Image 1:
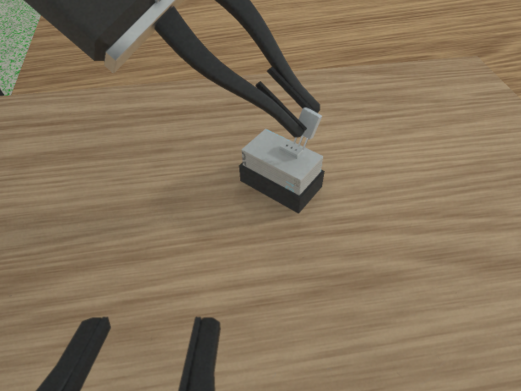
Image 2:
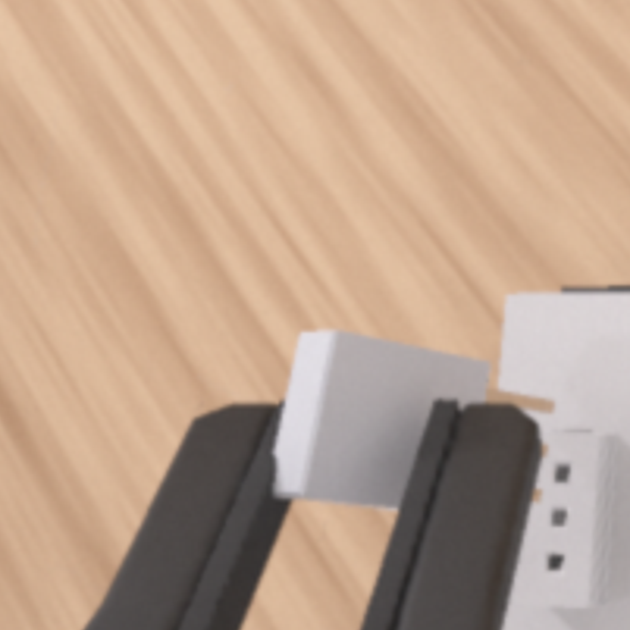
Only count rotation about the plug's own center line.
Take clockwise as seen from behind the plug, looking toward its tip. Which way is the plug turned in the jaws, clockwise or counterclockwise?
Clockwise

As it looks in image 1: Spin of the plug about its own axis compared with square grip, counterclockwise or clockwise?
Clockwise

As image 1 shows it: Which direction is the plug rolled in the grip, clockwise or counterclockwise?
Clockwise
